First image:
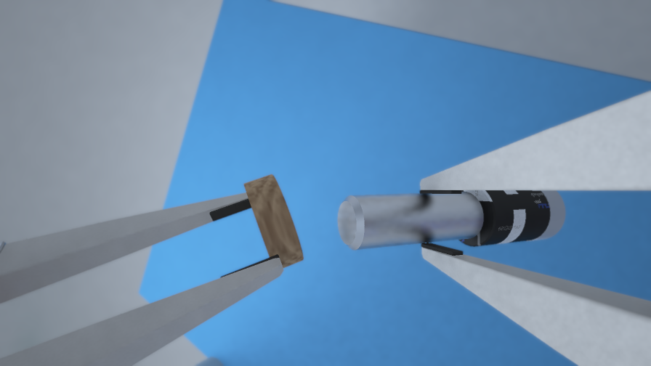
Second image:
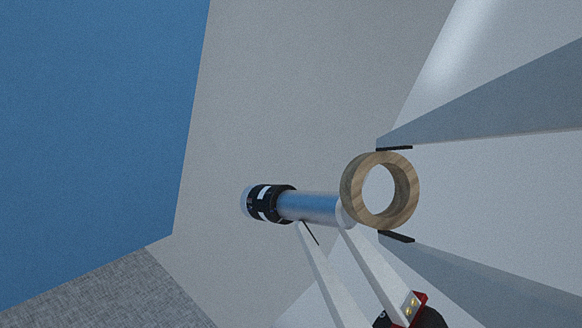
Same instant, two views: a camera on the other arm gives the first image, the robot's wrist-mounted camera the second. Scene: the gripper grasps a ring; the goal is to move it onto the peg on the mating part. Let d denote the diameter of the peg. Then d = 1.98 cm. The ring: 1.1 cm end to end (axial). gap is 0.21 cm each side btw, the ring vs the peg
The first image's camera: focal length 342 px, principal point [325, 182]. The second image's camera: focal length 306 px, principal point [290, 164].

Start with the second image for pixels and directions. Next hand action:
Swing the ring's tail end 4° up in the image and 20° away from the camera, pivoting on its leading end. Shift the ring 11.5 mm down in the image and 6.6 mm away from the camera. Then guide it straight on.
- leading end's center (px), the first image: [287, 216]
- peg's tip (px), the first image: [346, 222]
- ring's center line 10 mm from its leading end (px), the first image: [261, 226]
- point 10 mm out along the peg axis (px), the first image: [320, 224]
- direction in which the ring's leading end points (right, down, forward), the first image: [0.92, -0.33, 0.21]
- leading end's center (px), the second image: [372, 188]
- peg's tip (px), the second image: [351, 210]
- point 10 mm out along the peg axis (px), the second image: [366, 212]
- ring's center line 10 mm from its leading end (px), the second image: [385, 190]
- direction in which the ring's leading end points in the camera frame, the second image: [-0.29, 0.00, 0.96]
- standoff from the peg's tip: 18.3 mm
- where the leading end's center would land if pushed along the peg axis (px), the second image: [343, 188]
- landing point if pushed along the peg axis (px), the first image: [332, 214]
